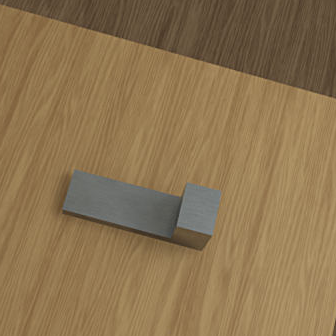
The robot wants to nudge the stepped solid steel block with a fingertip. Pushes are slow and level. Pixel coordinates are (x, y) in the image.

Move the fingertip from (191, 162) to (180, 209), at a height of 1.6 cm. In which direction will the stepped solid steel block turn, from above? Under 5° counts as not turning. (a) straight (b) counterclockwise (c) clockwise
c
